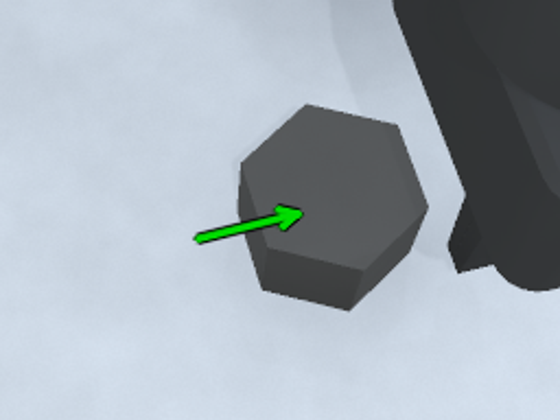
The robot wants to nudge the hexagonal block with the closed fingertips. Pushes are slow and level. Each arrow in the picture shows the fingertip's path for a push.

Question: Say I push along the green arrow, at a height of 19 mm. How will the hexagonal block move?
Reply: It slides along with almost no turn.
